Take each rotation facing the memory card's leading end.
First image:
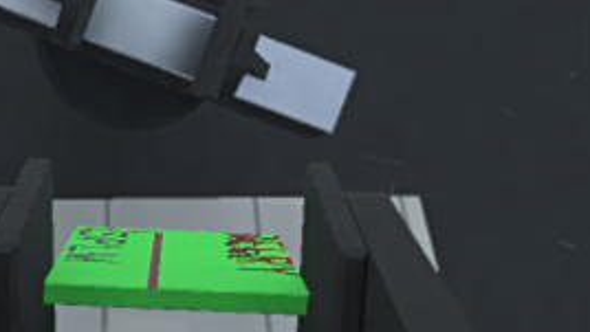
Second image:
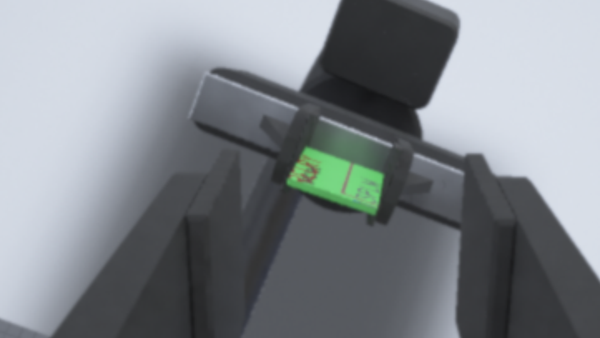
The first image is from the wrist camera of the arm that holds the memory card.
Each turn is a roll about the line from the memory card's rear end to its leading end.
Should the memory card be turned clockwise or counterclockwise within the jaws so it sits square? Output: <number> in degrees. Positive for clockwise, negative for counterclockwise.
+2

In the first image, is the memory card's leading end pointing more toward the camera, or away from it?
Away
